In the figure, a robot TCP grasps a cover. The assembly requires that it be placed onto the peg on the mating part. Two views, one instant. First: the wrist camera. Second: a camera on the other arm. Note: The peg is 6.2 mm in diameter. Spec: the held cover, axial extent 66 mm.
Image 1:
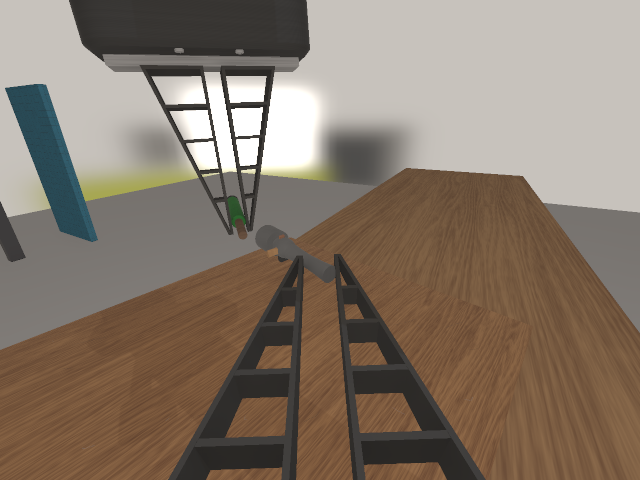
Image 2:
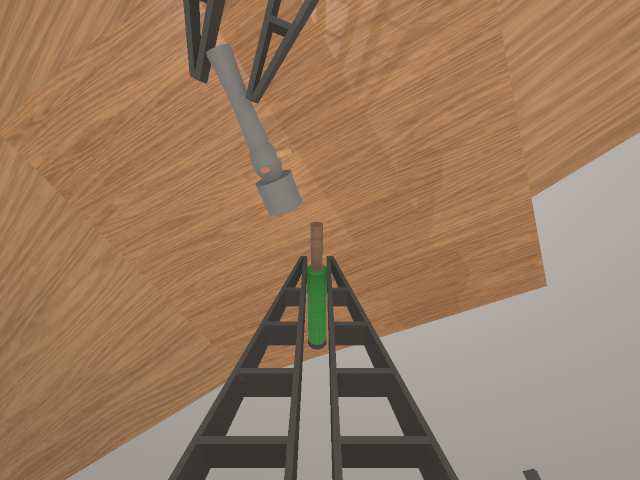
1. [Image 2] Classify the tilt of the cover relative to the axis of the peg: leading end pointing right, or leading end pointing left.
Right
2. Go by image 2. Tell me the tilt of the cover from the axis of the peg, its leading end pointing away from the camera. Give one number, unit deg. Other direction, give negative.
1
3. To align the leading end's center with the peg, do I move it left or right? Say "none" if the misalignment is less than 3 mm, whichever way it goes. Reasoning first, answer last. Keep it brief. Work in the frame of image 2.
Leading end at (285, 206), peg at (316, 224)
Gap along the axis ≈ 9.1 mm
Pushed straight on, it lands at (286, 224)
Its miss has a component of 30.0 px left
Scale that way ≈ 2.03 px/mm
Offset = 30.0 / 2.03 = 14.8 mm
Answer: Right
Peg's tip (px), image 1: (243, 235)
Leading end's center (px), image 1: (266, 236)
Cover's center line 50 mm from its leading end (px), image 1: (310, 263)
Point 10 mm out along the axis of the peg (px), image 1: (244, 241)
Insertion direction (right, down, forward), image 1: [-0.35, -0.42, 0.84]
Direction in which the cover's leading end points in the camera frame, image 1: [-0.64, -0.31, 0.71]
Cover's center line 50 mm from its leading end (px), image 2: (238, 96)
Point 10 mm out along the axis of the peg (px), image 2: (316, 204)
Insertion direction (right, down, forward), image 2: [0.00, 0.89, 0.45]
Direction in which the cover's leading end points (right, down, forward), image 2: [0.32, 0.83, 0.45]
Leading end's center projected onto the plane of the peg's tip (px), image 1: (263, 231)
